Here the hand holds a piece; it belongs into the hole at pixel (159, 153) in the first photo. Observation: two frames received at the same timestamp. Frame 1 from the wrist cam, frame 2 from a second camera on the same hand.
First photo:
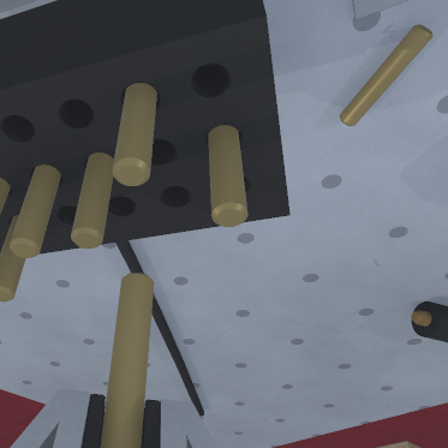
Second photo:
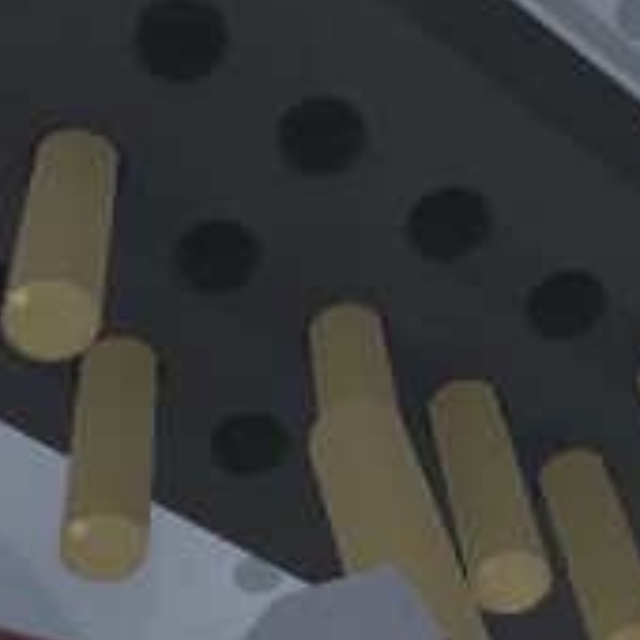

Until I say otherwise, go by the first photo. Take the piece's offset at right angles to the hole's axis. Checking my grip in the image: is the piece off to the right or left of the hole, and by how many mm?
Left, 2.2 mm
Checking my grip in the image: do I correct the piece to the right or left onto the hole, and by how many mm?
Right, 2.2 mm
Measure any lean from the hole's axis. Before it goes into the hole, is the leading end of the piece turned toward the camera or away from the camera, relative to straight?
toward
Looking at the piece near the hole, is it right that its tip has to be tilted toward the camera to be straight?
No
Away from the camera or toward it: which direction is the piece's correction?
Toward the camera.
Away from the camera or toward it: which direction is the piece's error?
Away from the camera.
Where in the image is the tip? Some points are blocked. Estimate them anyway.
(138, 278)
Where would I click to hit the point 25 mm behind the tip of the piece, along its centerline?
(123, 424)
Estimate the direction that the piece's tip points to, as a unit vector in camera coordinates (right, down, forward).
[0.10, -0.81, 0.57]
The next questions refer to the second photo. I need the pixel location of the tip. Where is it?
(354, 431)
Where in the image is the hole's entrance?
(217, 259)
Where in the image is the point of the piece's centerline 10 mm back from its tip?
(389, 532)
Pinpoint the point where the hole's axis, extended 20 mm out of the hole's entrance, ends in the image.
(220, 415)
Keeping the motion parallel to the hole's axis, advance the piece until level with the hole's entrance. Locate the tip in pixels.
(322, 229)
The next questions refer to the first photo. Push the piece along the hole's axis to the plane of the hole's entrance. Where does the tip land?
(146, 182)
